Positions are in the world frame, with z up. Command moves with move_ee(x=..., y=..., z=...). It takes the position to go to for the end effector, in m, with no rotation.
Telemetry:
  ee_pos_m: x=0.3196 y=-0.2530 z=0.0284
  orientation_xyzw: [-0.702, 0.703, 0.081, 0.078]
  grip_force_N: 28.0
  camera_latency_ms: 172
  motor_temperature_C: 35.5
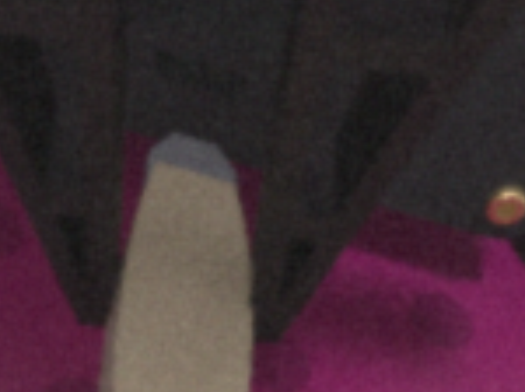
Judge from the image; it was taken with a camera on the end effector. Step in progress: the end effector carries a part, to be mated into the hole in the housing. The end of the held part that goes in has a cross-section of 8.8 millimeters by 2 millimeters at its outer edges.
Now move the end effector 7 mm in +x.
move_ee(x=0.3266, y=-0.2530, z=0.0284)
